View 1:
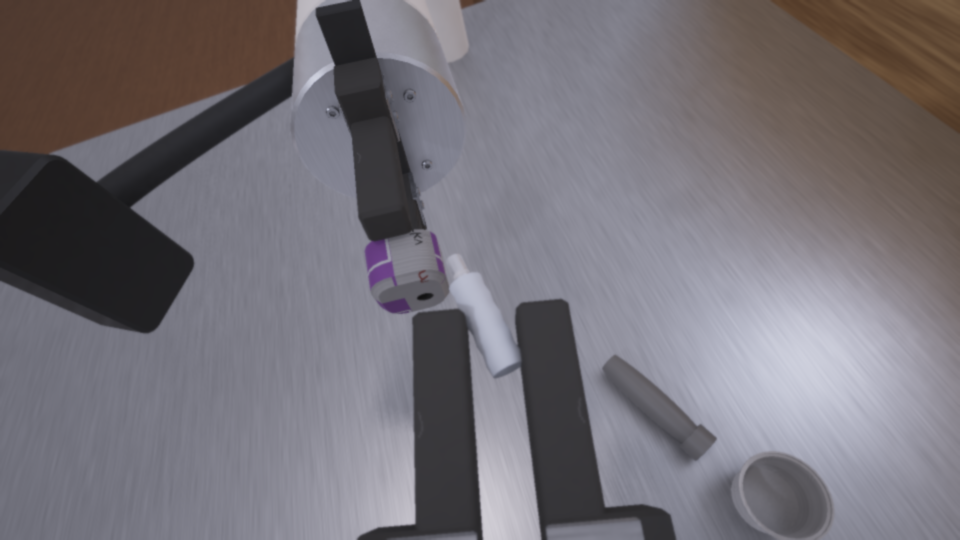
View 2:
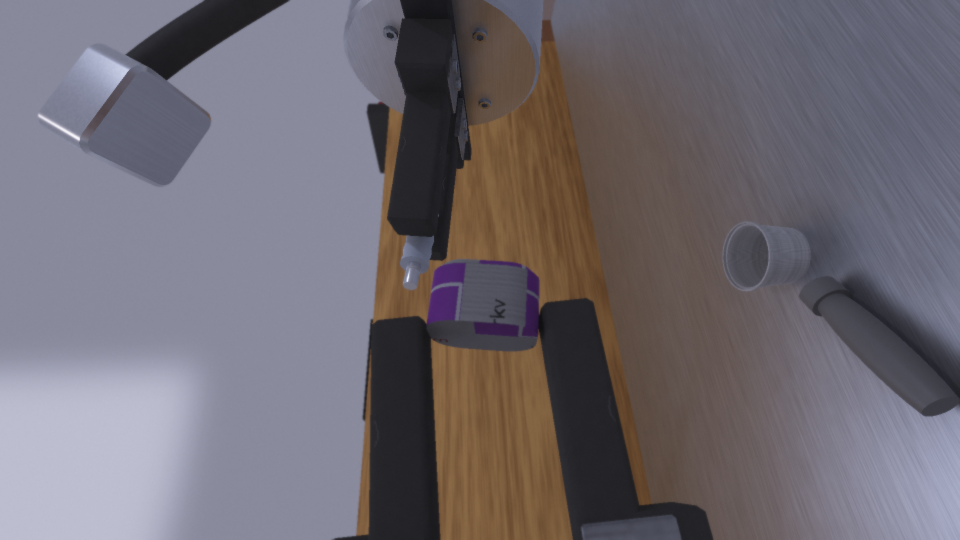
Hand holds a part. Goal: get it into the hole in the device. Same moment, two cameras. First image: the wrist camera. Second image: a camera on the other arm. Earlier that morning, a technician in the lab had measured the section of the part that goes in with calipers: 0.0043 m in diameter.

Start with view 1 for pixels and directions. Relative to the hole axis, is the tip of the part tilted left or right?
left

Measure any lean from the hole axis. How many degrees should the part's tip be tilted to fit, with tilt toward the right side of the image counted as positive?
11°

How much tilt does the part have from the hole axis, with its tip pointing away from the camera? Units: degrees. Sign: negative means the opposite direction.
+1

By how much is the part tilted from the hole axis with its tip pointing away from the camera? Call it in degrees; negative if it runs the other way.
+1

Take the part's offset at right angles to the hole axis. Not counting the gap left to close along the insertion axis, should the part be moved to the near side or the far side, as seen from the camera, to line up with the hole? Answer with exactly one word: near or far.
far

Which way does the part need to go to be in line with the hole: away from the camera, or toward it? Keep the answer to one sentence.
It needs to go away from the camera.
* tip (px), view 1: [453, 258]
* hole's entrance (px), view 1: [425, 296]
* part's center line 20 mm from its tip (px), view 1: [486, 324]
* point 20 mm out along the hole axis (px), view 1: [437, 358]
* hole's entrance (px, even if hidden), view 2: [493, 282]
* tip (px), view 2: [409, 286]
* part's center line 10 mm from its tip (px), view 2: [415, 259]
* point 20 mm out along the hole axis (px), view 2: [498, 218]
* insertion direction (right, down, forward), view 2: [-0.08, 0.90, -0.43]
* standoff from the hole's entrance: 0.0023 m
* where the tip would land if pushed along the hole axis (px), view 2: [408, 293]
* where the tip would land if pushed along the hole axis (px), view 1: [451, 251]
